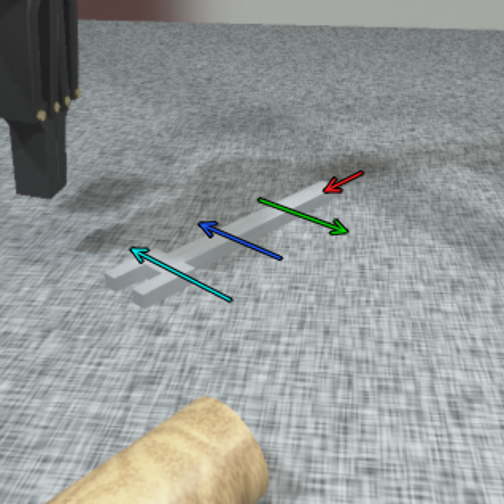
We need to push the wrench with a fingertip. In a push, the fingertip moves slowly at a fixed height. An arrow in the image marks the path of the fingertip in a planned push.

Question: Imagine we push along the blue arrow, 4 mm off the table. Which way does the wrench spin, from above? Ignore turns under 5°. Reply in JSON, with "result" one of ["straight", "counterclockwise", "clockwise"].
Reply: {"result": "clockwise"}
